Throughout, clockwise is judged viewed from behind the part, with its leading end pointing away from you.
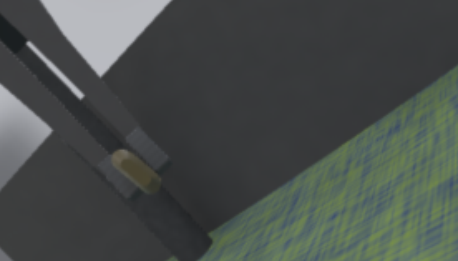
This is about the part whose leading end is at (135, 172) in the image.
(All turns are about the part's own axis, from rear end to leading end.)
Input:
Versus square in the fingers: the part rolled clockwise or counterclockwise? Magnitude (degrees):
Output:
6.6° clockwise
